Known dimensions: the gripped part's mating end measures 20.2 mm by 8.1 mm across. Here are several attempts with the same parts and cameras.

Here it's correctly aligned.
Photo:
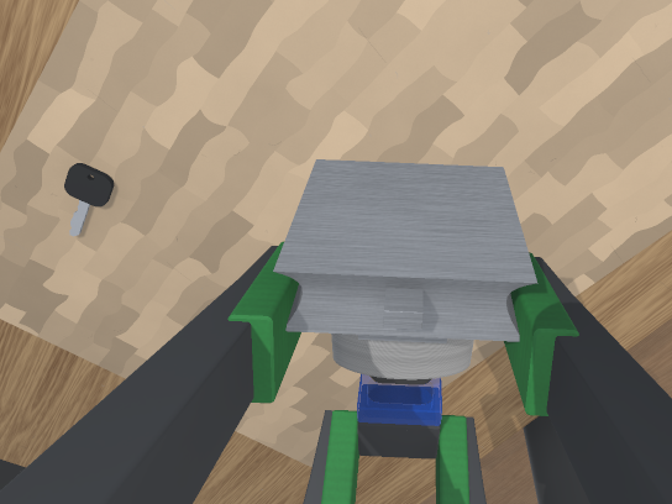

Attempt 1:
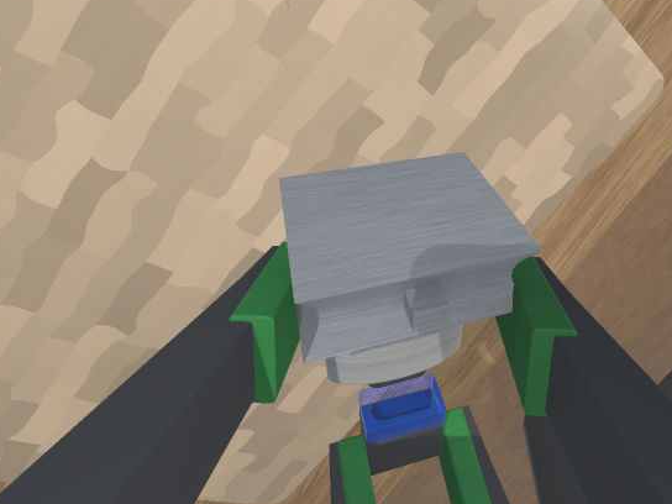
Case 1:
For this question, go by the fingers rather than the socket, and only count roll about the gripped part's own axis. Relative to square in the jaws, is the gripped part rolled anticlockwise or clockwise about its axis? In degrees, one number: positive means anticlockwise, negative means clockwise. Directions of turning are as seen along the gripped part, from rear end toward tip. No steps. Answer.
19

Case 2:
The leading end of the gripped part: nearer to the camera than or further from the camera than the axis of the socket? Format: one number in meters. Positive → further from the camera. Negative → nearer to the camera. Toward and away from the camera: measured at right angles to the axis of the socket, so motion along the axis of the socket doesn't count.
-0.0005

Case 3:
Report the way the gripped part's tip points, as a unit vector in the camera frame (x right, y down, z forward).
[-0.02, 0.86, 0.51]

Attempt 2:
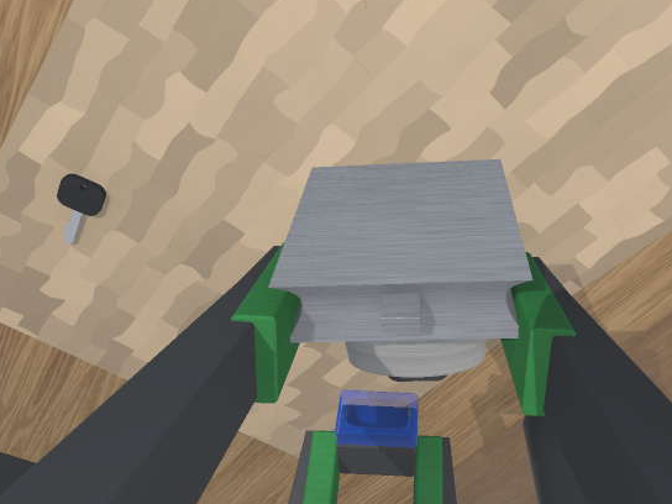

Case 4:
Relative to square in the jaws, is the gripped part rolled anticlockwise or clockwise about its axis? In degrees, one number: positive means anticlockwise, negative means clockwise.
0

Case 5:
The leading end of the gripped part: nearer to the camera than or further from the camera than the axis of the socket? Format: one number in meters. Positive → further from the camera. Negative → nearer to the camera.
0.0026

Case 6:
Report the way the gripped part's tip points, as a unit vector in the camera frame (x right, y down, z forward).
[0.07, 0.85, 0.53]

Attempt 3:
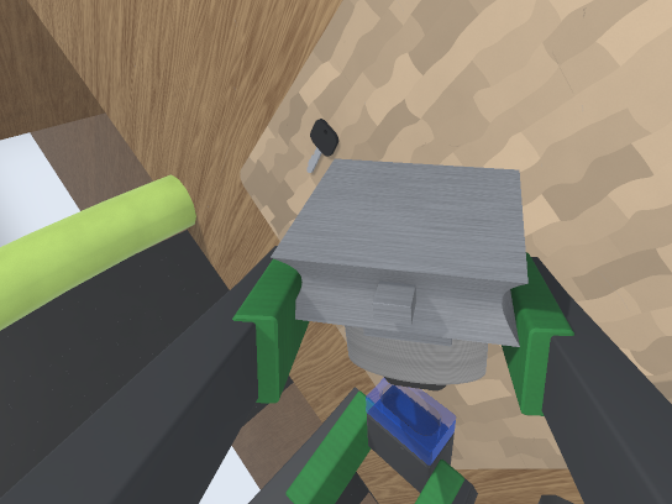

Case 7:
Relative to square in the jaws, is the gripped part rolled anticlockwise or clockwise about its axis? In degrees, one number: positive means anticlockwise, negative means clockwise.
-9

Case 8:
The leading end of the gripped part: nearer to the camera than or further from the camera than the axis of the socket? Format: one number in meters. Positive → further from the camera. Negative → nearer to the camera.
0.0022

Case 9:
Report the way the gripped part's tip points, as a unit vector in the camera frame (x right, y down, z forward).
[0.03, 0.88, 0.47]

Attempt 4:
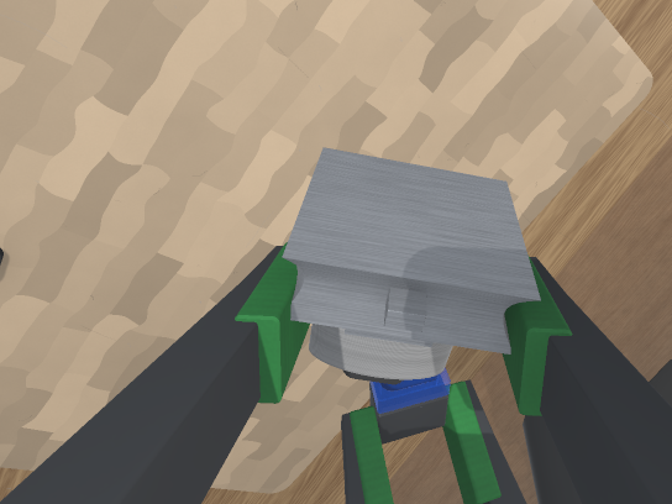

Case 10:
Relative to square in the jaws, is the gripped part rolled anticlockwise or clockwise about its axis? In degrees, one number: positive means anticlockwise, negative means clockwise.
0

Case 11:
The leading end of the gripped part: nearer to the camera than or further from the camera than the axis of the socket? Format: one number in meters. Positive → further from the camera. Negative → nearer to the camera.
-0.0121

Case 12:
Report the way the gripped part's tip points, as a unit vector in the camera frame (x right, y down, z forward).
[-0.20, 0.84, 0.50]

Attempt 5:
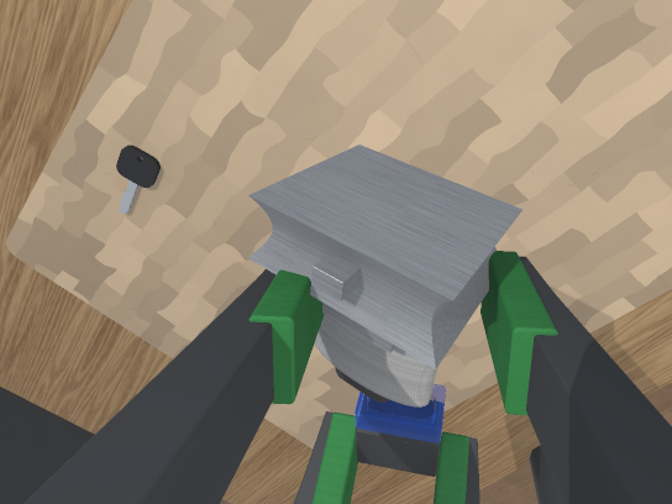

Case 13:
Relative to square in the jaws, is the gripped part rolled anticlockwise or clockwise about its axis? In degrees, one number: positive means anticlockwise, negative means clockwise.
-29

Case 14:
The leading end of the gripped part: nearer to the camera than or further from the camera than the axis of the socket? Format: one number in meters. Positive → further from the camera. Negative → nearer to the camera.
0.0017

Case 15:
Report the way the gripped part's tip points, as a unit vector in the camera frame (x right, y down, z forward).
[-0.15, 0.90, 0.41]

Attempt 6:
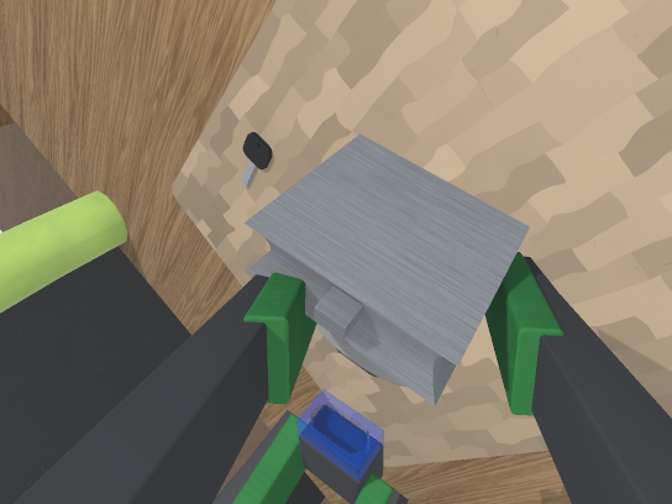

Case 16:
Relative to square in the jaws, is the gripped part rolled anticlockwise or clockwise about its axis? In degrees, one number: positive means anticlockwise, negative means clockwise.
-29

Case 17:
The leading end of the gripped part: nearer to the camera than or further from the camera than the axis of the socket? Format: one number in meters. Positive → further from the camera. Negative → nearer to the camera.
0.0083

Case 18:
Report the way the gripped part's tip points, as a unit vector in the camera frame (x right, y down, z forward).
[-0.20, 0.75, 0.63]

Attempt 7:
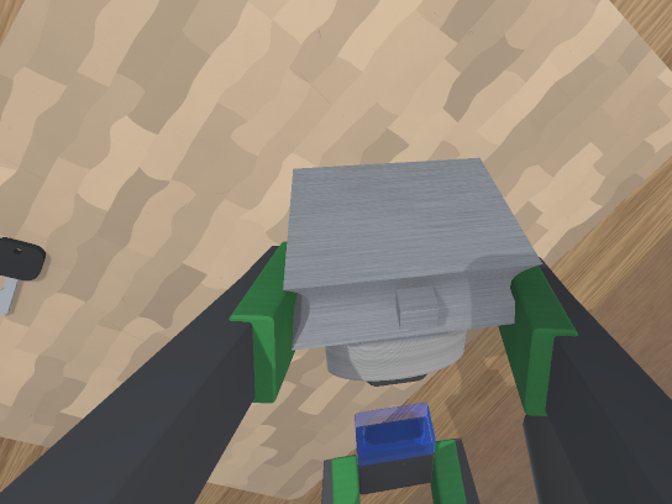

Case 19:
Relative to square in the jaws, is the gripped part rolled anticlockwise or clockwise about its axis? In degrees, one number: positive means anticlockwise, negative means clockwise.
11

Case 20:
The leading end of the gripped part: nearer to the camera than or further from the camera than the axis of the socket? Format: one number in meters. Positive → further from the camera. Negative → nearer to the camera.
-0.0001

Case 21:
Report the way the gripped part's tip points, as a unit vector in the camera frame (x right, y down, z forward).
[-0.03, 0.86, 0.50]
